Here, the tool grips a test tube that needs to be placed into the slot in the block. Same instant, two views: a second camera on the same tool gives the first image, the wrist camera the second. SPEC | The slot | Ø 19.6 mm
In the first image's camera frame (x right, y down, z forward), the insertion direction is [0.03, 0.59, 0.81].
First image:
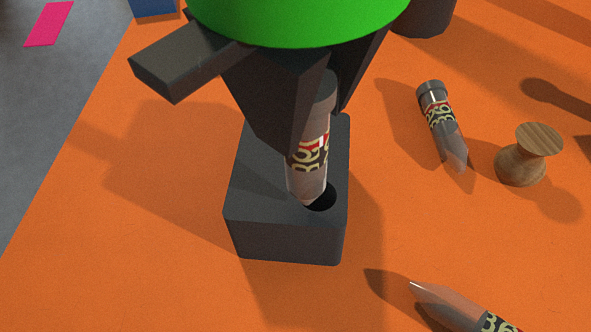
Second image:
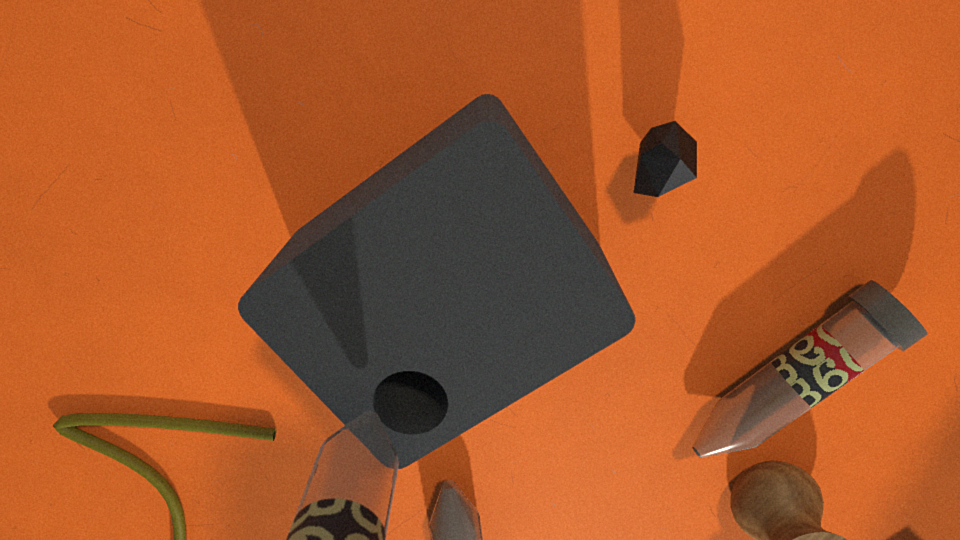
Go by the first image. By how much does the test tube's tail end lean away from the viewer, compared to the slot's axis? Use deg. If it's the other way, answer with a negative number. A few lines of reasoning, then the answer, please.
If it were straight, the test tube would be seen about 31° from end-on
It's seen about 31° from end-on
Its tail end leans 31 - 31 = 0°
Answer: 0
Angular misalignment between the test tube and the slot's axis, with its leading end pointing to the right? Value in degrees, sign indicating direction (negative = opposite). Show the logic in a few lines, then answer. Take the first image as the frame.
Leading end at [306, 201]
50 mm back along its center line: [305, 135]
If it were straight, that would be at [305, 135]
The difference has a component of 0.0 px to the left
At about 2.56 px/mm, that's 0.0 / 2.56 = 0.0 mm
Its tail end leans asin(0.0 / 50) = 0° that way
Answer: 0
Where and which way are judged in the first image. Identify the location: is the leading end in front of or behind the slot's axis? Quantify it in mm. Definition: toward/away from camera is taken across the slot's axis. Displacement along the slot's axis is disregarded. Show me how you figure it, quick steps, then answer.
The first image: leading end at [306, 201], slot at [318, 195]
The second image: leading end at [370, 418], slot at [410, 403]
Let g be the gap along the axis, d the offset away from the first image's camera, and s the offset to the right in the first image
s ≈ -5.8 mm
In the first image it looks -3.3 mm out along the axis: 0.53 g + 0.85 d + 0.02 s = -3.3
In the second image it looks 5.2 mm out along the axis: 0.57 g - 0.64 d + 0.52 s = 5.2
Solving: g = 6.0 mm, d = -7.5 mm
Answer: In front, 7.5 mm
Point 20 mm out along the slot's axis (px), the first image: [318, 172]
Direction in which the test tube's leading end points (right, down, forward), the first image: [0.03, 0.59, 0.81]
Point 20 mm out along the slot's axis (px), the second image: [401, 453]
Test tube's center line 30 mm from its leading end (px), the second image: [346, 504]
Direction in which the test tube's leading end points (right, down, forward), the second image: [0.00, -0.38, 0.92]
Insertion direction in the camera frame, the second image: [0.00, -0.38, 0.92]
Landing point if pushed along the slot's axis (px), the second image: [373, 404]
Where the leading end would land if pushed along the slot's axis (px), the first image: [306, 207]
